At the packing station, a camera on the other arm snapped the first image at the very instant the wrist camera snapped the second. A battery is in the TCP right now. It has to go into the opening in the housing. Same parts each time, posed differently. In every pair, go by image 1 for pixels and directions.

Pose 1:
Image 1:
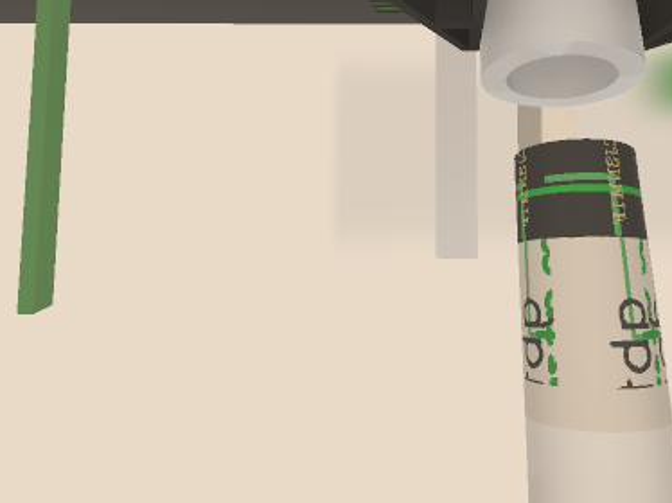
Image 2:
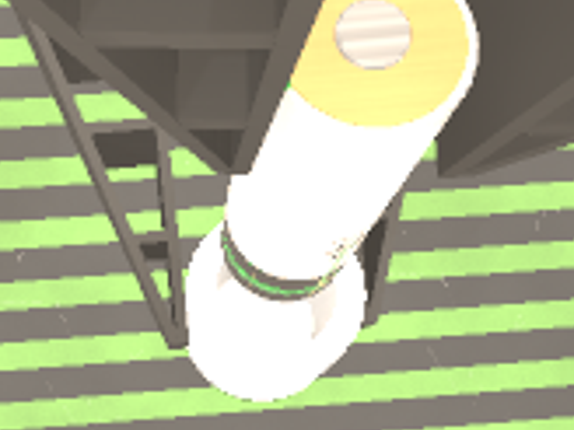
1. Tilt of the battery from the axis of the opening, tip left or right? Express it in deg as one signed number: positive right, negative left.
0

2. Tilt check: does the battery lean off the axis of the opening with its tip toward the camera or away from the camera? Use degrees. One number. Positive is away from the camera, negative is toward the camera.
0

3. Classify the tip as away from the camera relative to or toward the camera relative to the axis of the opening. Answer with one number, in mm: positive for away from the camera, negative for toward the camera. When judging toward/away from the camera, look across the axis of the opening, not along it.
-4.5

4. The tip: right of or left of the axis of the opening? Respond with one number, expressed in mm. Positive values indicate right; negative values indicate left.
0.9

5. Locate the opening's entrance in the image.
(561, 79)

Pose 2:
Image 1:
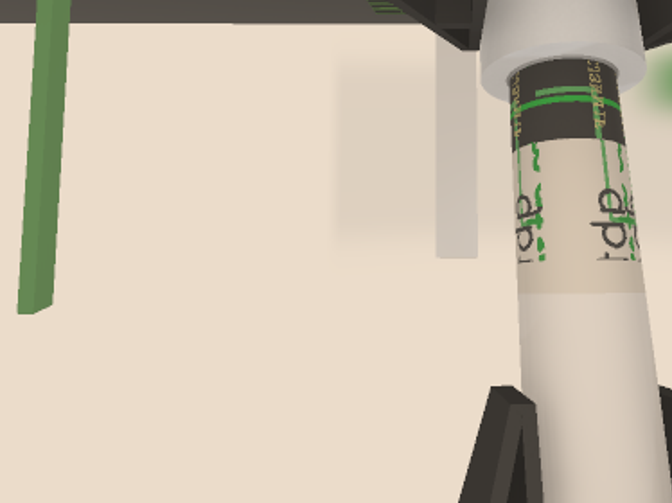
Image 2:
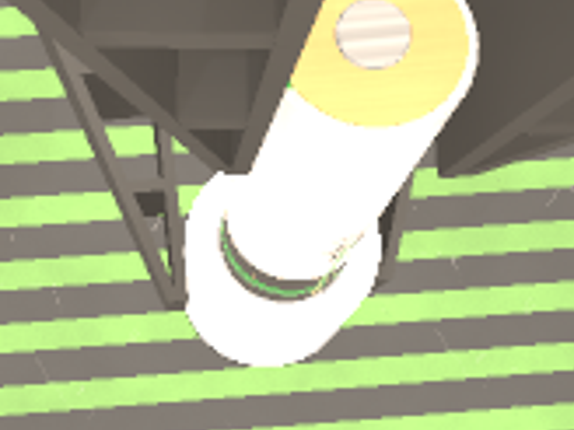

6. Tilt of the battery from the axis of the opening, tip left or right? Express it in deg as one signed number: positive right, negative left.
0

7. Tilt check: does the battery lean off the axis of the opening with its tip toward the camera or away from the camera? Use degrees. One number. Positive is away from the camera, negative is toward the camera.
0

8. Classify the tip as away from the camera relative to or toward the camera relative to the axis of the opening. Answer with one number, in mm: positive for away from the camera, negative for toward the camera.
0.0

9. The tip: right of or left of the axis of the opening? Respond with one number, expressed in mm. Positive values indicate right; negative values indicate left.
0.0

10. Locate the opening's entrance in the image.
(561, 79)

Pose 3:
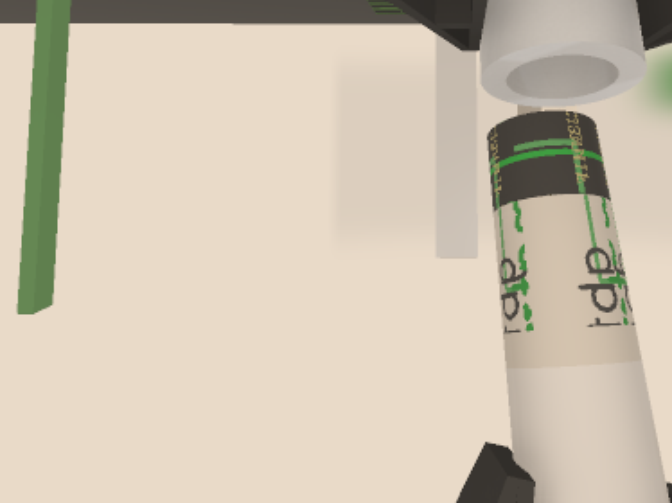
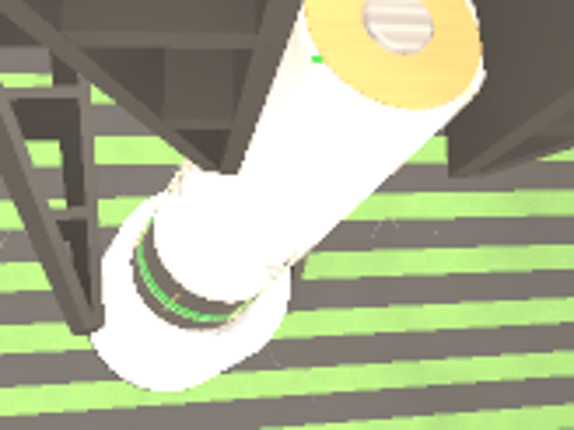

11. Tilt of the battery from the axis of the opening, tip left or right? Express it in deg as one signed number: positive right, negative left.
-4

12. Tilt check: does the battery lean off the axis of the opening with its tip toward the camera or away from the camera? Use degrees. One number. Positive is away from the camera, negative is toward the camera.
5

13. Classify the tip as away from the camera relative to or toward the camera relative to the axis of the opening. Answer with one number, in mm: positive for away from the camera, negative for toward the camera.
0.7

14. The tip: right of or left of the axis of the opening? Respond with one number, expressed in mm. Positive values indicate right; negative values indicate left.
-4.8

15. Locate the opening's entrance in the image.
(561, 79)
